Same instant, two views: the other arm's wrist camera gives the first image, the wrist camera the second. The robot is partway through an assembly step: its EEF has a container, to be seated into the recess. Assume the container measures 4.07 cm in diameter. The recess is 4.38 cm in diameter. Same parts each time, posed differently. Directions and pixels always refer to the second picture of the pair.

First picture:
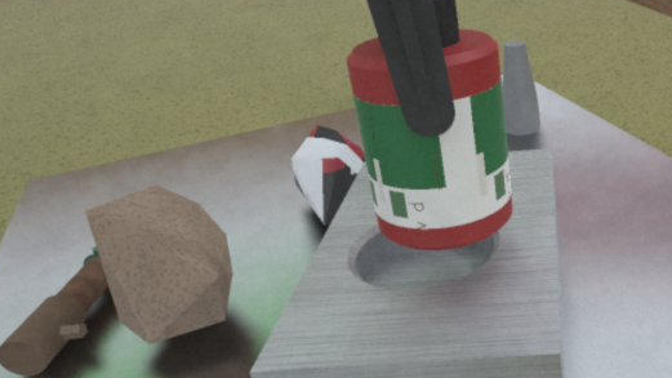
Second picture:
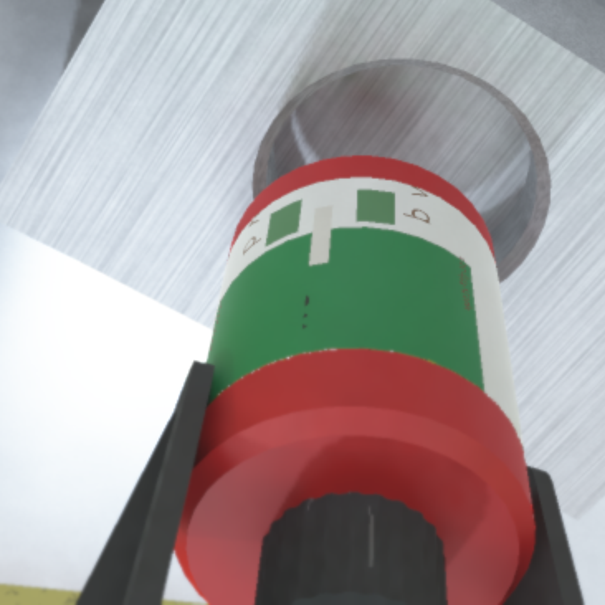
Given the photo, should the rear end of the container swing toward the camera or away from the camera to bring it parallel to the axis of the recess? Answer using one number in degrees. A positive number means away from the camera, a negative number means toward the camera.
-2
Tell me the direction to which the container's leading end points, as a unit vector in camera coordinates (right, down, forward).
[0.01, -0.48, 0.88]
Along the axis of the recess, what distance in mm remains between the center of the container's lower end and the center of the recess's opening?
9.2 mm

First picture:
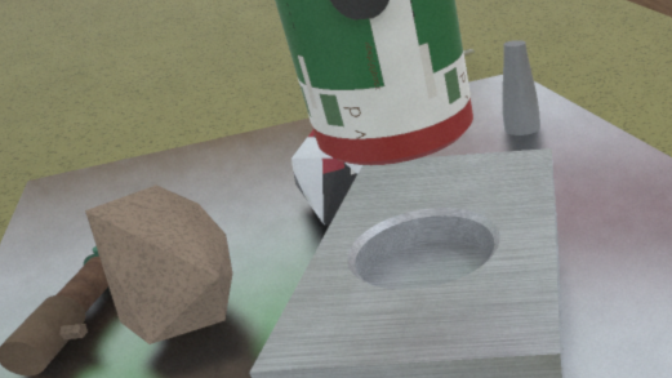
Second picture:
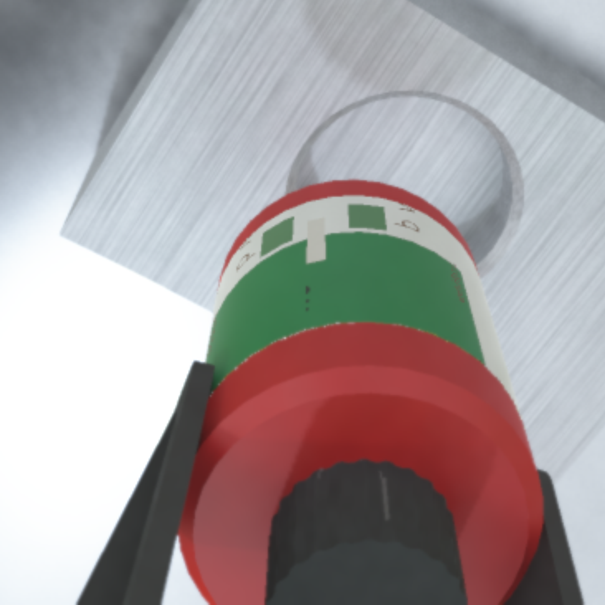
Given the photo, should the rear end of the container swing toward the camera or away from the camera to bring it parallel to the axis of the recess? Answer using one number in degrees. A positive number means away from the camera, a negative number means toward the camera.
2
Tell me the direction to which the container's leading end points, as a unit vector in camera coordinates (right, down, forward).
[-0.05, -0.33, 0.94]
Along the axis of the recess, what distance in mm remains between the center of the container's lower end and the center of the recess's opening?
43.4 mm

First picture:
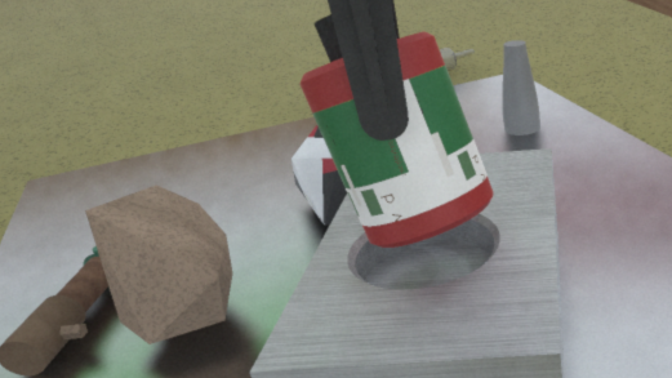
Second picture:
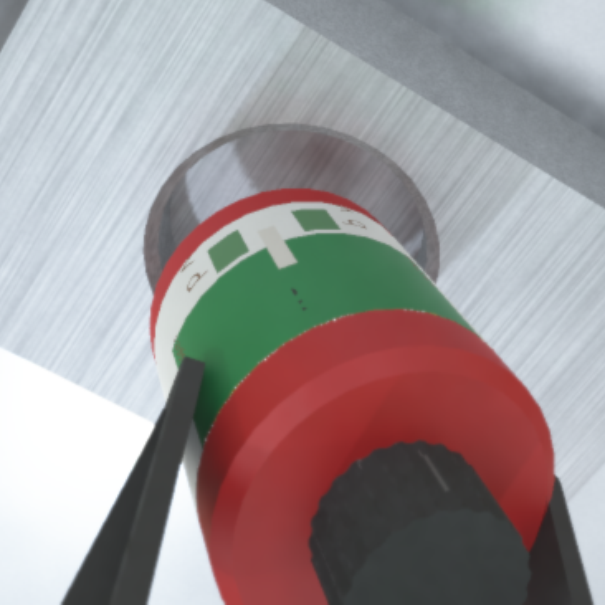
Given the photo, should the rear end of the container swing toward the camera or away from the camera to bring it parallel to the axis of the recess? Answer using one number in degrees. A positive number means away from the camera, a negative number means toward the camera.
9
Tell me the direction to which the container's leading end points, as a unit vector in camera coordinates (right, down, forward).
[-0.33, -0.27, 0.91]
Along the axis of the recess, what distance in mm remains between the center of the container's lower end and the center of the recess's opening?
7.6 mm

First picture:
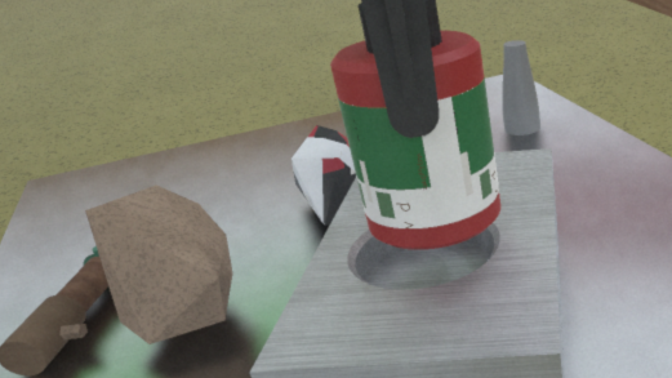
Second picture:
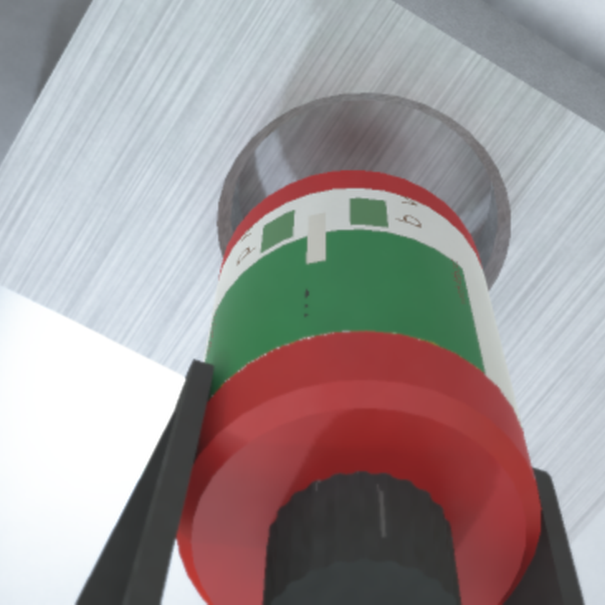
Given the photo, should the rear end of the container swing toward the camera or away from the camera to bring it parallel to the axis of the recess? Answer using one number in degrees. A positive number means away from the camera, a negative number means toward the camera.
0
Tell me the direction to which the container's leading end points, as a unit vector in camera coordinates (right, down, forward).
[-0.04, -0.39, 0.92]
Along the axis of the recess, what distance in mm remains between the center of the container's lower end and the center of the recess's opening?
8.3 mm

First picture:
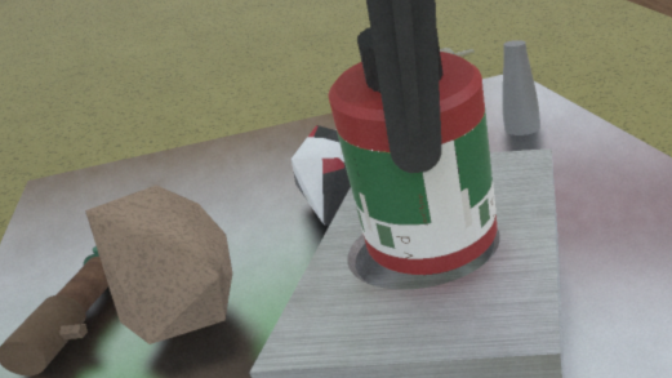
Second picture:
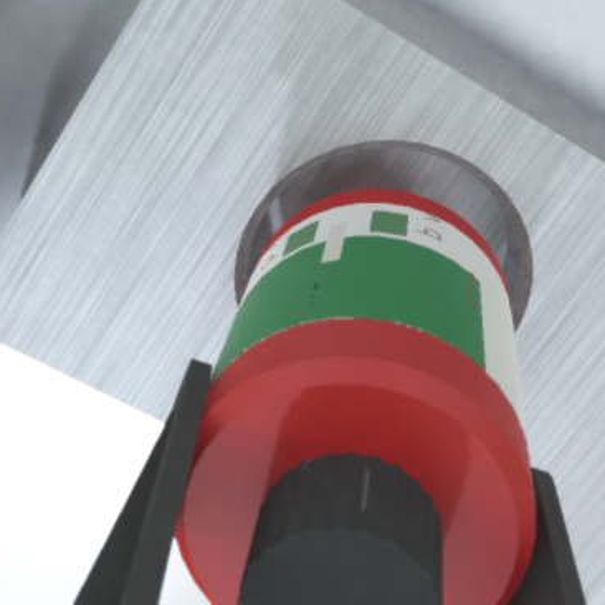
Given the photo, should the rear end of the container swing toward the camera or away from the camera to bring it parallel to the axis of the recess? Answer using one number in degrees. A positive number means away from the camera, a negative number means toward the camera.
3
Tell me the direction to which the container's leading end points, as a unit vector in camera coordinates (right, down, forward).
[0.06, -0.28, 0.96]
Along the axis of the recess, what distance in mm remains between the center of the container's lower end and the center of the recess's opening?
2.5 mm
